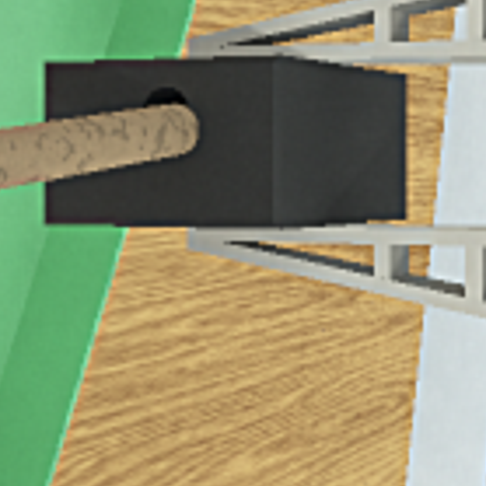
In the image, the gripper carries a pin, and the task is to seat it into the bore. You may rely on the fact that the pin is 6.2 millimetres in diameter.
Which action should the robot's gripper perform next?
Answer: Tilt the pin's back end 6 deg toward the top of the picture, pivoting on its tip. Move the pin 2.0 mm toward the top of the picture and 2.8 mm away from the viewer. Then push it straight in.
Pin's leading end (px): (176, 129)
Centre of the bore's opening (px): (165, 112)
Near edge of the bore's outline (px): (188, 113)
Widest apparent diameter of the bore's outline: 52 px
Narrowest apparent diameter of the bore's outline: 45 px
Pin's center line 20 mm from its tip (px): (86, 144)
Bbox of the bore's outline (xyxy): [143, 86, 188, 138]
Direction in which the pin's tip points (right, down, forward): [0.45, -0.10, 0.88]
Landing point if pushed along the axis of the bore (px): (184, 129)
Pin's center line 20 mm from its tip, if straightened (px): (91, 125)
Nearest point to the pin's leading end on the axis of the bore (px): (156, 112)
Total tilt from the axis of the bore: 6 deg
